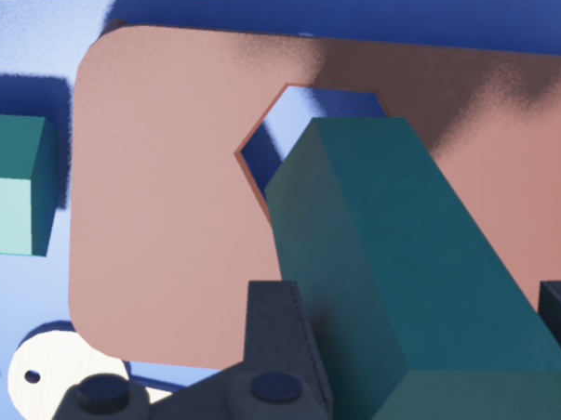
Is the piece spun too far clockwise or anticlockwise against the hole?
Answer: anticlockwise

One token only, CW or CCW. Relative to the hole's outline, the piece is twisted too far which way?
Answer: CCW

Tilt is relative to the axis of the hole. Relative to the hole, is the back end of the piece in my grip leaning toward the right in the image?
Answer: Yes

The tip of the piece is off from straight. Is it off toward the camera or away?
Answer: toward

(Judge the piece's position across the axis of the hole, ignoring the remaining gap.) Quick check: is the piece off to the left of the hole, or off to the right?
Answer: It's off to the right.
